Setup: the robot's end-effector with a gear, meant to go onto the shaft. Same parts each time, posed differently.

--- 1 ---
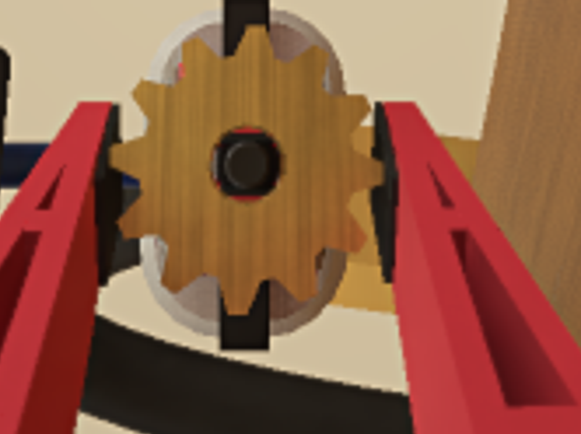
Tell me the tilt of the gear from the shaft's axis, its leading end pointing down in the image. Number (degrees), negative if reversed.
0

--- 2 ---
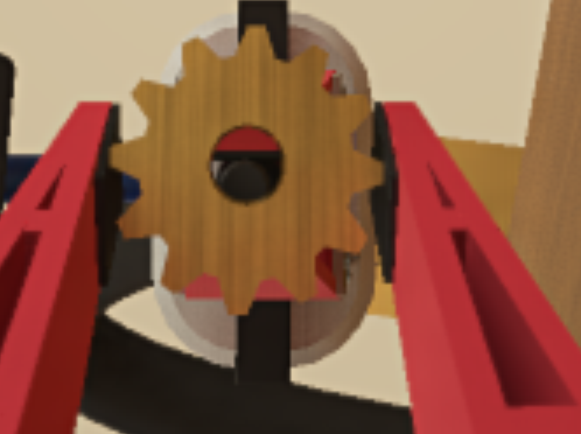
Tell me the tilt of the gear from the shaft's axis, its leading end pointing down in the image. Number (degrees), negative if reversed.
0

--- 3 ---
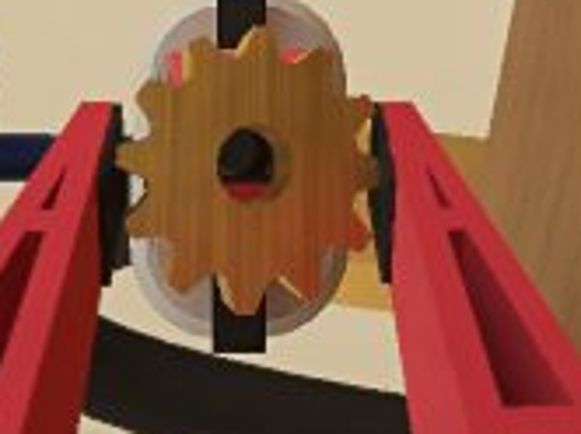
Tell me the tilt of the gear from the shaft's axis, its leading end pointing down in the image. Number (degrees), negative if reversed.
0

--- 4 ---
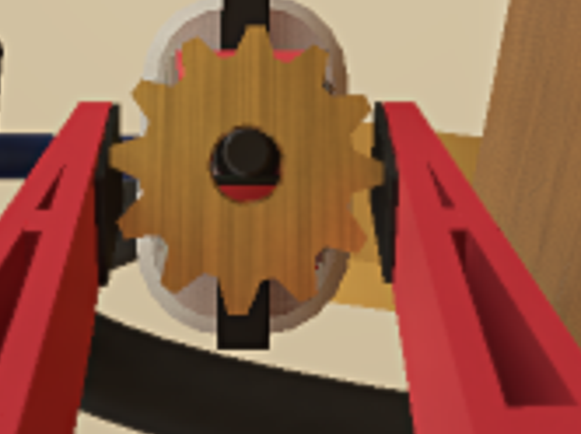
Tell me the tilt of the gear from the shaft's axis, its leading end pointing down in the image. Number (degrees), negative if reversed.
0

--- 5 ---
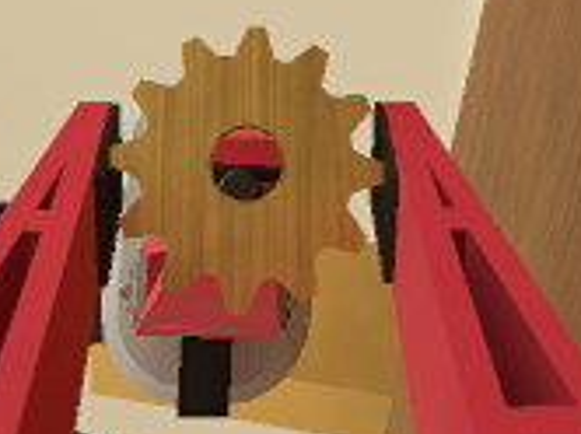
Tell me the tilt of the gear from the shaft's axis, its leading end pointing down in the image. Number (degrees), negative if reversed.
-5

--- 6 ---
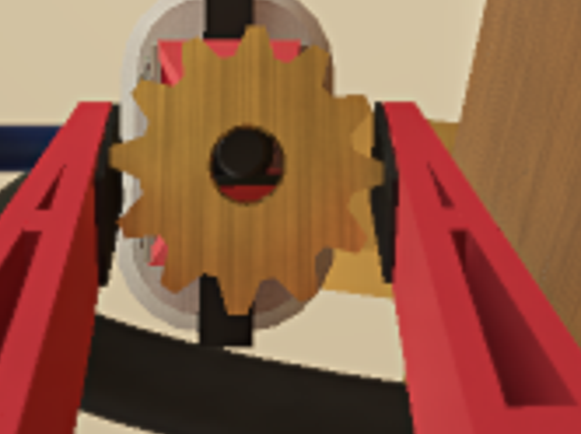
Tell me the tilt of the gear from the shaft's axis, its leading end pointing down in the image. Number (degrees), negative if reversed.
1

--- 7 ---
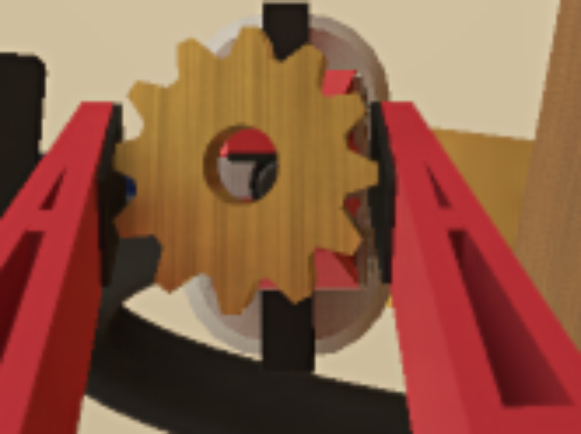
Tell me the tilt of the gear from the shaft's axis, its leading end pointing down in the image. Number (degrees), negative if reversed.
0

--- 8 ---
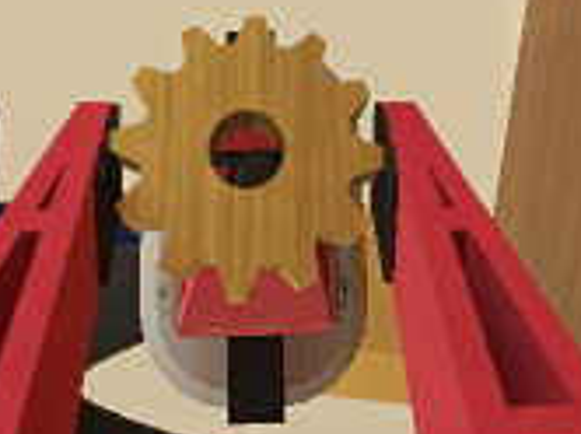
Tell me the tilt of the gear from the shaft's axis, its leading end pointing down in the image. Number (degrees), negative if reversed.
4
